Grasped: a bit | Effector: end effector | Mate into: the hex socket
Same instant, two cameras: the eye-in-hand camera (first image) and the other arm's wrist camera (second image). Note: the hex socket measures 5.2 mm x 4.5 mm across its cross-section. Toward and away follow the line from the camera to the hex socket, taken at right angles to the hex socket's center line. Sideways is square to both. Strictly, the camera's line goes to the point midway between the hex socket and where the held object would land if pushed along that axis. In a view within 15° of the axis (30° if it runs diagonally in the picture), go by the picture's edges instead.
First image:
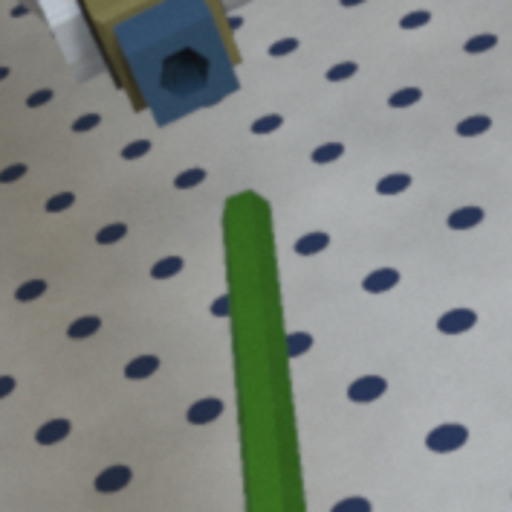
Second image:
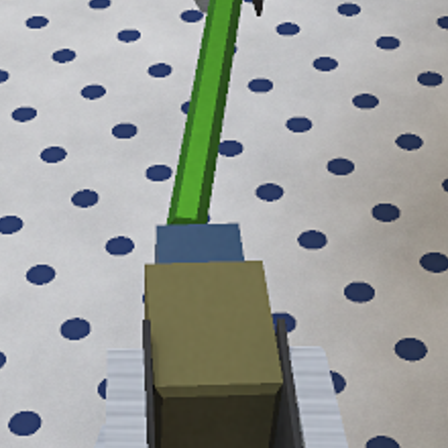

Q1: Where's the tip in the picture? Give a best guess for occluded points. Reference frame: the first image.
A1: [245, 209]
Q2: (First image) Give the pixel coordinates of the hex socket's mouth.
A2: [184, 72]
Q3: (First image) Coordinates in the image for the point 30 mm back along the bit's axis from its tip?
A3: [266, 421]
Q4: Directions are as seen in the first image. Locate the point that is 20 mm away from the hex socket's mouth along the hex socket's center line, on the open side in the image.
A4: [233, 174]
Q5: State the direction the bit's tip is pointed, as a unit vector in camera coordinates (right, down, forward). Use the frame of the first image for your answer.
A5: [-0.02, -0.72, 0.69]
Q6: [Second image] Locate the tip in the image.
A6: [185, 232]
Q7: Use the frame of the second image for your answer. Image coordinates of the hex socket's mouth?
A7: [195, 252]
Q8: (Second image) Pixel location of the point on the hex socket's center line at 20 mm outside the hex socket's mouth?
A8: [182, 137]
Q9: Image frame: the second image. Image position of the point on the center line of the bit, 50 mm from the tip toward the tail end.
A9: [225, 4]
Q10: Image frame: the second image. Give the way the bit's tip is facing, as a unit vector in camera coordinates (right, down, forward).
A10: [-0.14, 0.74, -0.66]
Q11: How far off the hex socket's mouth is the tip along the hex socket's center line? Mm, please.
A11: 12.6 mm
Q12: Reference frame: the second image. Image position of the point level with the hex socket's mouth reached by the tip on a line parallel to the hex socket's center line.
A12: [193, 307]
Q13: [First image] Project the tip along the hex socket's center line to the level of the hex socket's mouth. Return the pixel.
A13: [215, 146]
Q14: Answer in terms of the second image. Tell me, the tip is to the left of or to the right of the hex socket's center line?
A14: left
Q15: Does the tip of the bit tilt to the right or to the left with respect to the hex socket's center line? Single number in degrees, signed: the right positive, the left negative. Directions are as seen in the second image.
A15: -11
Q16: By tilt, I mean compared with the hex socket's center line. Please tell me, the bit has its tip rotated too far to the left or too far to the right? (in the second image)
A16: Too far to the left.
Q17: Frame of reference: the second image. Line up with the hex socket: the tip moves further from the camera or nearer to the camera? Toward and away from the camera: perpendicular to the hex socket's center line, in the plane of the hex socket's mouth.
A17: nearer
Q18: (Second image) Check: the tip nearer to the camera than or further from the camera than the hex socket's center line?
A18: further
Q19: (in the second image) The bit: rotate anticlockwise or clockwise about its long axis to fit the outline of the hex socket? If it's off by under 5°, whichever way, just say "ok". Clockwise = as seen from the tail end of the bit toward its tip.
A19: ok
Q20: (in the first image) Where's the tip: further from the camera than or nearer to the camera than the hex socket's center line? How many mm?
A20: further, 8.2 mm
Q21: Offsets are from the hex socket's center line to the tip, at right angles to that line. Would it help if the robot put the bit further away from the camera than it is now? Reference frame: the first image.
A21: No
